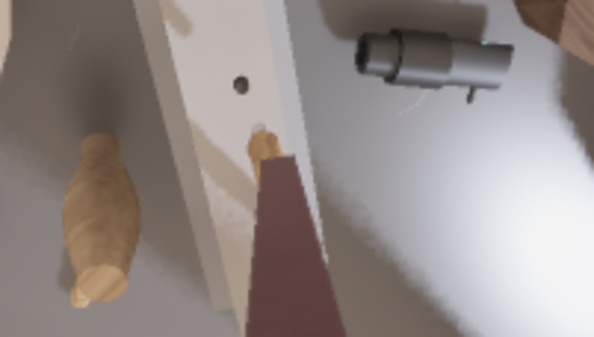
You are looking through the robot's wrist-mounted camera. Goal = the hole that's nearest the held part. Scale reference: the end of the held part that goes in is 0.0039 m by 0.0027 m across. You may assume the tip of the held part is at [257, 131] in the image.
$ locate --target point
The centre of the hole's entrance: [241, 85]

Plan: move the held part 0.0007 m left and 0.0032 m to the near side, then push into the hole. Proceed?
No. Turn the held part 26° counterclockwise, as seen from its rear end. Then make that move, and slide it straight in.
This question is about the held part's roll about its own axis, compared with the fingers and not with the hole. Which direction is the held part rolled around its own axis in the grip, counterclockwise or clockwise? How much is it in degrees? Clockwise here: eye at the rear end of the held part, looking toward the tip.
Unclear from this view: somewhere between 47° clockwise and 5° clockwise. A closer look or another angle would help.
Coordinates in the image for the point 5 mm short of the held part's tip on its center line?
[262, 144]
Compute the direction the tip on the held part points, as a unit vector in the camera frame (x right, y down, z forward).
[-0.07, -0.50, 0.86]
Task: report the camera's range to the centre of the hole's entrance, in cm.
19.3 cm
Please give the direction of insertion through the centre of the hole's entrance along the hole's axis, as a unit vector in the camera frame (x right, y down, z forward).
[-0.06, -0.53, 0.85]
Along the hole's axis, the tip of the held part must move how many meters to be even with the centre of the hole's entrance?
0.0128 m
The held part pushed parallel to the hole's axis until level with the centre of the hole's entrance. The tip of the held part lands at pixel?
[248, 97]
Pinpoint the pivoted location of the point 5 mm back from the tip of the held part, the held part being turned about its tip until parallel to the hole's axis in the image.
[261, 145]
